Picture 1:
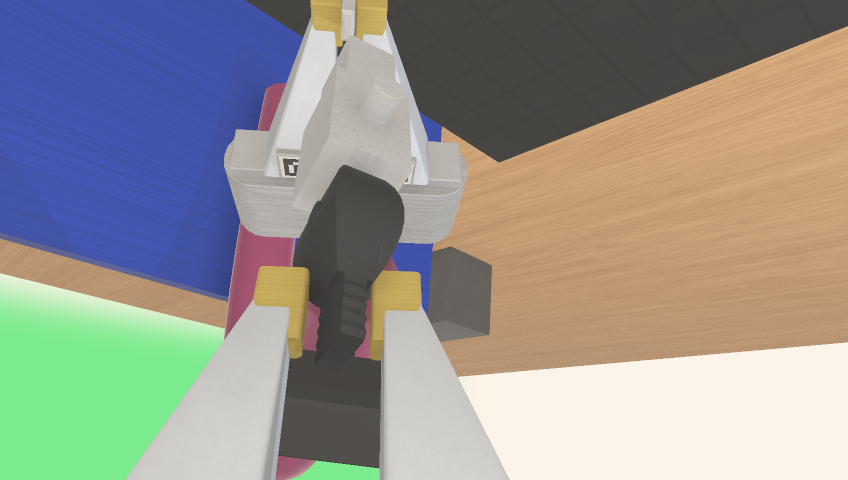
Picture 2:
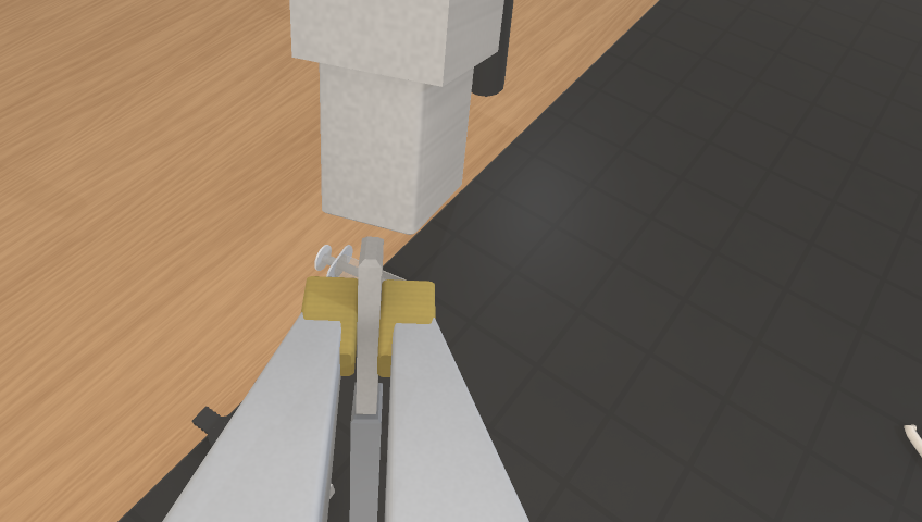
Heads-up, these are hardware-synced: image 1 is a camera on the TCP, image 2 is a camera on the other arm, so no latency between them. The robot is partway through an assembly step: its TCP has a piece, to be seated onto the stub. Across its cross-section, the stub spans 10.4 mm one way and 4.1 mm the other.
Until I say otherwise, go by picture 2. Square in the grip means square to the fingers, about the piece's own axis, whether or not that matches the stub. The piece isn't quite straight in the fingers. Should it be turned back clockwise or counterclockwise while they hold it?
It should be turned back counterclockwise, 23.7 degrees.
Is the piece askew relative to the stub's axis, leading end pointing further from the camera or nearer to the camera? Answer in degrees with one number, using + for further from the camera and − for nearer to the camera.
0.0
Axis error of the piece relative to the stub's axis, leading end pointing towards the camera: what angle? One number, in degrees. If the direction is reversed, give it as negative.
0.0
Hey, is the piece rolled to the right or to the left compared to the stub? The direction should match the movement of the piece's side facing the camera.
Left
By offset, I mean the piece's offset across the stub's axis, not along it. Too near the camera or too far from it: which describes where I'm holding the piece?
Too near the camera.
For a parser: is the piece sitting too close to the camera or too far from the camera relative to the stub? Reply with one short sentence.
It is too close to the camera.
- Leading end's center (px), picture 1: (358, 74)
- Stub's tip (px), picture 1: (347, 27)
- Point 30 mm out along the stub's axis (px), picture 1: (342, 76)
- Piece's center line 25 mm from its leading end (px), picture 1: (355, 119)
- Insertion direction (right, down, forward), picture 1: [-0.04, -0.72, 0.70]
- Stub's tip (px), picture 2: (371, 247)
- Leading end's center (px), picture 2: (396, 197)
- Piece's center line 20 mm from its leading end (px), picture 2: (401, 73)
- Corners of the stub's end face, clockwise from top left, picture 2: (367, 236), (378, 237), (376, 259), (364, 259)
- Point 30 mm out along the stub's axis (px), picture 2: (375, 85)
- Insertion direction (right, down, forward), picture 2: [-0.09, 0.85, 0.51]
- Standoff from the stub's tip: 14 mm
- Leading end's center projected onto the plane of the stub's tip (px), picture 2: (392, 271)
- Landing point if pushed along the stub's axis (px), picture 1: (359, 51)
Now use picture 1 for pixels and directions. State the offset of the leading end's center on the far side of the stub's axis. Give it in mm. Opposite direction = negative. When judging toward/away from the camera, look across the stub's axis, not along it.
8
